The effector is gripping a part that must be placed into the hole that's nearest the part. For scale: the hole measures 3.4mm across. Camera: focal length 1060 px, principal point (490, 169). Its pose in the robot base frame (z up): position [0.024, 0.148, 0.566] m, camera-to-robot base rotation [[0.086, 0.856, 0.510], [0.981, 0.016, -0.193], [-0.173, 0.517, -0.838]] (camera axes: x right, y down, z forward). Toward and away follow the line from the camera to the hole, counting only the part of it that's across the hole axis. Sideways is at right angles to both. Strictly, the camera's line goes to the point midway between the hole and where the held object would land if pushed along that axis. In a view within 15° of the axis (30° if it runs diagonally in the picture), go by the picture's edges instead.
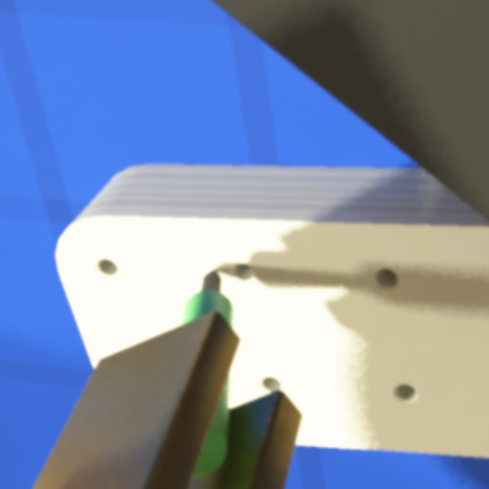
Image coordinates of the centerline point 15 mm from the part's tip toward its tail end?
(208, 309)

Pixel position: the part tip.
(213, 270)

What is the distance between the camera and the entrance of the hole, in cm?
16.6 cm

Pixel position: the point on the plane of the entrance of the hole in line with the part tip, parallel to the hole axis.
(214, 269)

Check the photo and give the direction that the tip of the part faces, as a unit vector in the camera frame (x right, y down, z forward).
[-0.20, -0.27, 0.94]

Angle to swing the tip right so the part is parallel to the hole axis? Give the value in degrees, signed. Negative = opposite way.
+10

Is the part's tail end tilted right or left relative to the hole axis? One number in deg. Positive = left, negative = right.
-10

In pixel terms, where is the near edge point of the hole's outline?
(247, 266)

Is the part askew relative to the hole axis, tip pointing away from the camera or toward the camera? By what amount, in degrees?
Away, 25°

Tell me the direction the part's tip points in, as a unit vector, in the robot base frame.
[0.23, -0.39, -0.89]

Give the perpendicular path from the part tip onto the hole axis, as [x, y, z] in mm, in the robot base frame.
[0.6, 4.6, 0.0]

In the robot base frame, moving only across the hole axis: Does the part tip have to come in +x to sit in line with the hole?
Yes

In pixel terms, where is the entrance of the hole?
(242, 273)

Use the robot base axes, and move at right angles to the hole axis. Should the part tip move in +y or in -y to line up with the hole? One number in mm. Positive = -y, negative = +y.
-4.6

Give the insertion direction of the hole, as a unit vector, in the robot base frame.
[0.00, 0.00, -1.00]
